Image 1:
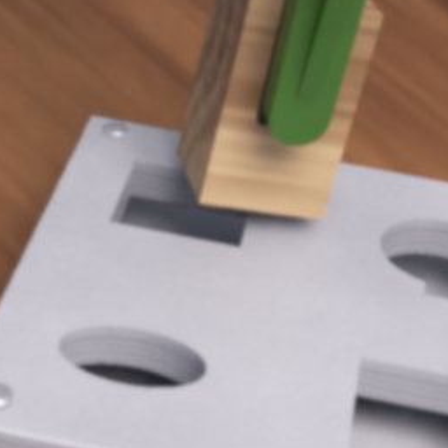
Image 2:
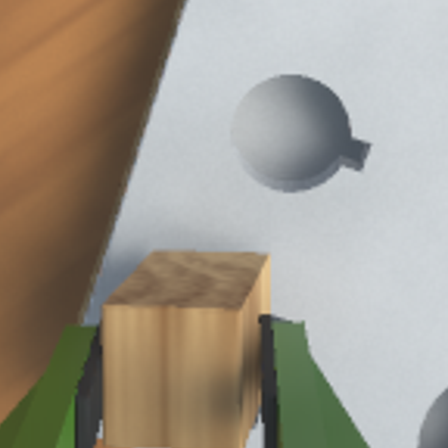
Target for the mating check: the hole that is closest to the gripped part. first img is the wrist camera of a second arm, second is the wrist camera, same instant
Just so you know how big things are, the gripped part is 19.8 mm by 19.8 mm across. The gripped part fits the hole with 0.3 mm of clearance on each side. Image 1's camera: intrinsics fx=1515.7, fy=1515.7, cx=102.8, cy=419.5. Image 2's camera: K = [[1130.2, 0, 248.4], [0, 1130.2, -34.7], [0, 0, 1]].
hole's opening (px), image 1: [185, 202]
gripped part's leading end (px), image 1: [246, 187]
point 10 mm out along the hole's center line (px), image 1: [193, 146]
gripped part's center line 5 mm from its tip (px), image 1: [254, 158]
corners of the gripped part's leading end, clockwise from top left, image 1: [178, 156], [289, 172], [318, 220], [200, 204]
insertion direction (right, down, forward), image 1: [-0.10, 0.78, 0.62]
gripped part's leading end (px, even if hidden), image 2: [212, 310]
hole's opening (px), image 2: [216, 357]
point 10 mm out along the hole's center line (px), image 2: [213, 385]
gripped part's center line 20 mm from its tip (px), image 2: [189, 349]
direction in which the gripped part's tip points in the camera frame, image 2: [0.14, 0.01, 0.99]
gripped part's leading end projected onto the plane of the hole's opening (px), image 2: [213, 303]
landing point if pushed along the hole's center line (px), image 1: [244, 202]

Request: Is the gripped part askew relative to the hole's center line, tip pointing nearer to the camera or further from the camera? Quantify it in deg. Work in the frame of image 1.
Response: 8.3° nearer

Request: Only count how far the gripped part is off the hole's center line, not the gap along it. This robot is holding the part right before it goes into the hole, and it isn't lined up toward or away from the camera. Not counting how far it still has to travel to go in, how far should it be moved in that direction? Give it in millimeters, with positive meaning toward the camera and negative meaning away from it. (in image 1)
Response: +3 mm

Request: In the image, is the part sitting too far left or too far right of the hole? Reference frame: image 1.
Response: Right

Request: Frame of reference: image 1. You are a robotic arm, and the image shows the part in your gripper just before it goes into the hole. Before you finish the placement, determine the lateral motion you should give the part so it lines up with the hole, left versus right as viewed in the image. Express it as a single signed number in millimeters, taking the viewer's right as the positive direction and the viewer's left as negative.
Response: -9 mm

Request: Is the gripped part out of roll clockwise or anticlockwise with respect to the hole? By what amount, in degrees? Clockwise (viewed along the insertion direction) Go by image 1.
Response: 18.9° anticlockwise

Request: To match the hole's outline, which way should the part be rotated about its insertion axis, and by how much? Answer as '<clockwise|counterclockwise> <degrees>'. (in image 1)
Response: clockwise 18.9

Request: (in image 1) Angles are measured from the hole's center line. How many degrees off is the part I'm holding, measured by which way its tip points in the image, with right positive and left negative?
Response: -4.8°
